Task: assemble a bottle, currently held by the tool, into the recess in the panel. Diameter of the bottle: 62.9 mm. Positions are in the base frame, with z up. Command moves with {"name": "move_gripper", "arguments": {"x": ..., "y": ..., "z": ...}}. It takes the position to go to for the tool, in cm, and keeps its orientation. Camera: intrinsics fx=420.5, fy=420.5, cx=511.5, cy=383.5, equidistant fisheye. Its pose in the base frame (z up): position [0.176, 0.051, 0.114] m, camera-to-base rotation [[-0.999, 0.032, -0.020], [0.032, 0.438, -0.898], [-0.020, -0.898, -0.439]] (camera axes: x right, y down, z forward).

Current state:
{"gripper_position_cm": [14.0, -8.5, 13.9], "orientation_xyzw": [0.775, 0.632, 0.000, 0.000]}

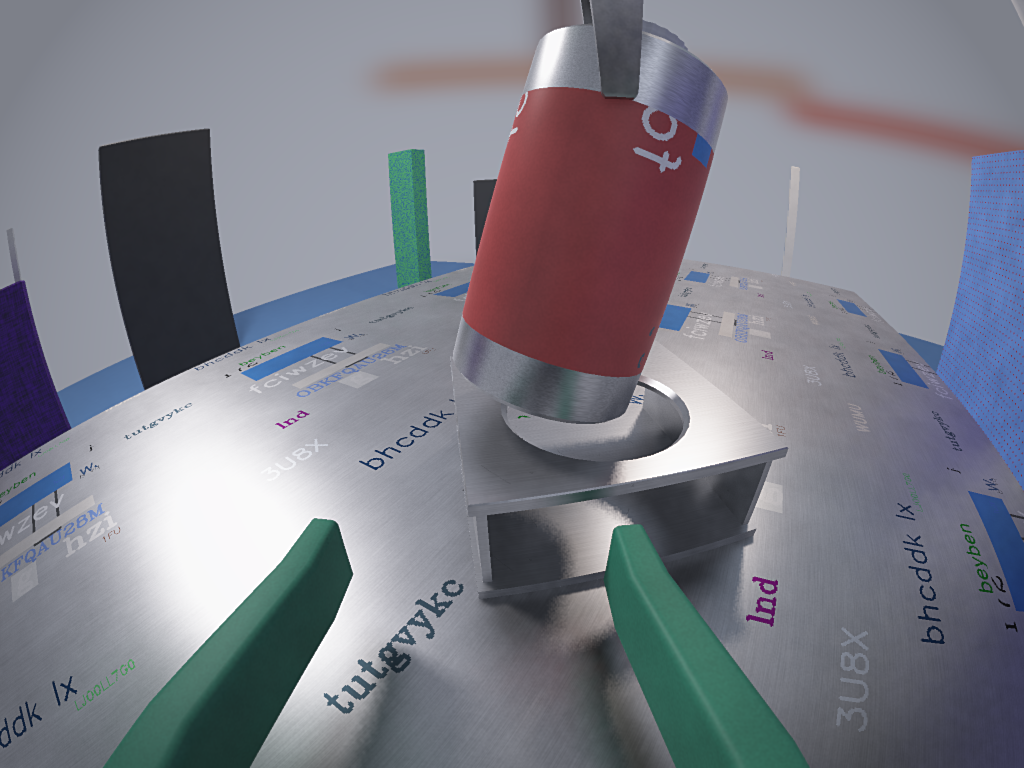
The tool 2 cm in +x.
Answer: {"name": "move_gripper", "arguments": {"x": 16.0, "y": -8.5, "z": 13.9}}
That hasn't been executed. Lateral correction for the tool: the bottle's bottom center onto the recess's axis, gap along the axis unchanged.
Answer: {"name": "move_gripper", "arguments": {"x": 12.0, "y": -8.3, "z": 13.9}}
